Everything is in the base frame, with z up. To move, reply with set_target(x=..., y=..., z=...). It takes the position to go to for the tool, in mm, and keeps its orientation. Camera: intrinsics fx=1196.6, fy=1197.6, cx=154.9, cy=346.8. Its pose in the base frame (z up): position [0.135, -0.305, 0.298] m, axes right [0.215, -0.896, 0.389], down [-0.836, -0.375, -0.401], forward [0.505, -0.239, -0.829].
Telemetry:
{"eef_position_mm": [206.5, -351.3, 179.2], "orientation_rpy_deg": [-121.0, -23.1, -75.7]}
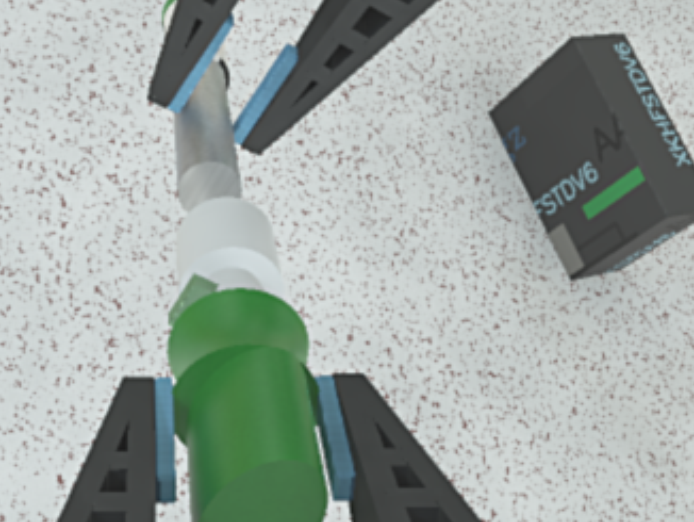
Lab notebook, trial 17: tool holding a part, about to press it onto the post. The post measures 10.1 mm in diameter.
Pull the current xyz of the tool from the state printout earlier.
[206.5, -351.3, 179.2]
